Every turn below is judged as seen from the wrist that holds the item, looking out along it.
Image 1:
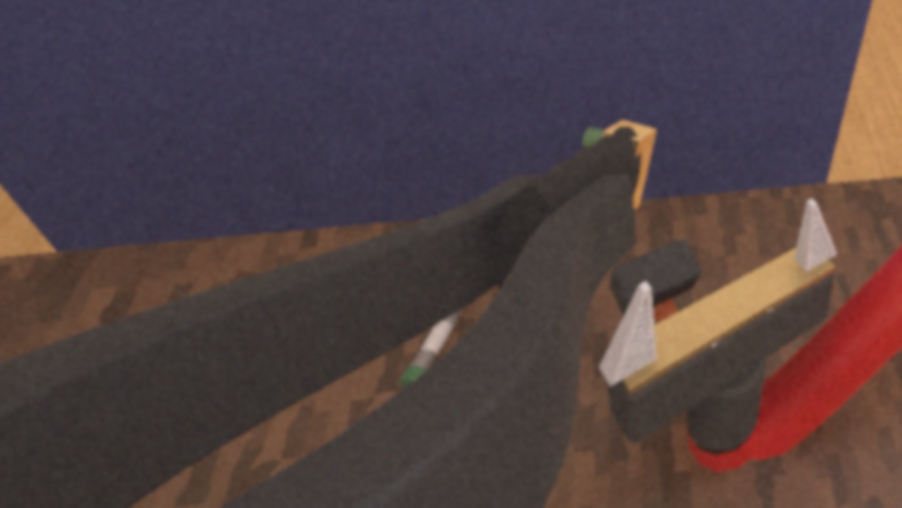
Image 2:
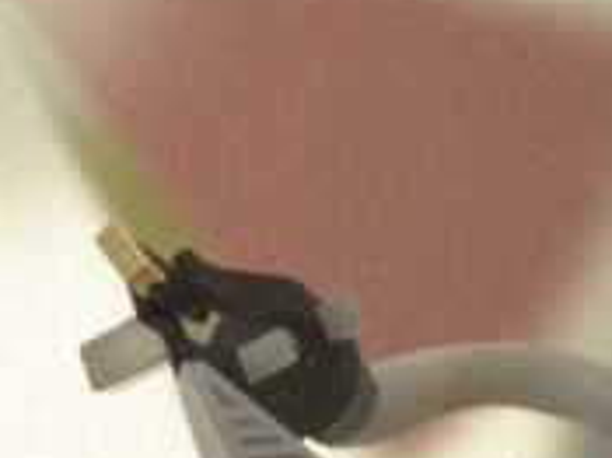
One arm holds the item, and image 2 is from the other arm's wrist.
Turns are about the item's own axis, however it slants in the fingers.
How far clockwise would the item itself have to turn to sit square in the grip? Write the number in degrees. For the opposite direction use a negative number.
-16
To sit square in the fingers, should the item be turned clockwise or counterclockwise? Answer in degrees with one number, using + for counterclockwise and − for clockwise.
16
